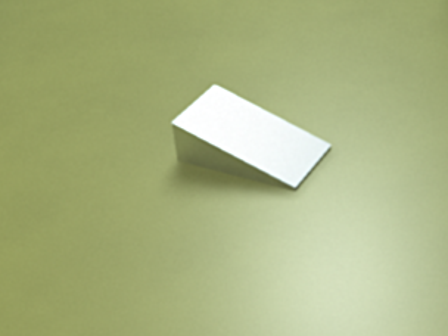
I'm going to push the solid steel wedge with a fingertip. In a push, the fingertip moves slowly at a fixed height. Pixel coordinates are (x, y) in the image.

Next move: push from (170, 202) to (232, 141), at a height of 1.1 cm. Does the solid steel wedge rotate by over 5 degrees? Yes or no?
No
